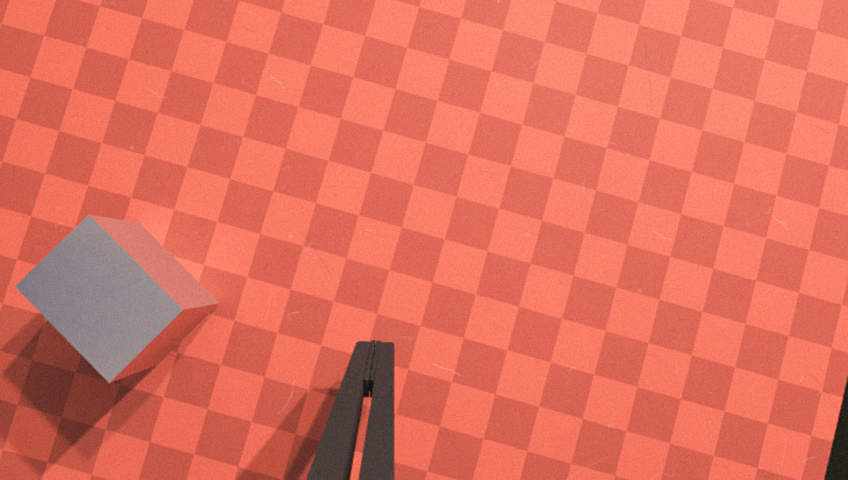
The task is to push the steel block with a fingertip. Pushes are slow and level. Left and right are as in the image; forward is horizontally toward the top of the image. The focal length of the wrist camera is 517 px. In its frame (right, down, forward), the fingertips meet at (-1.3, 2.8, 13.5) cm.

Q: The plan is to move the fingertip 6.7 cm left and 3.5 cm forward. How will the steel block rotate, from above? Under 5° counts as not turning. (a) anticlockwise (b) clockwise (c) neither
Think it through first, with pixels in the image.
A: The push goes from (375, 348) to (121, 213).
In the image, it goes mostly left.
The center of mass is at (125, 295).
The push's line passes above the center of mass.
Pushing left, above the center of mass, turns it counterclockwise.
Answer: a
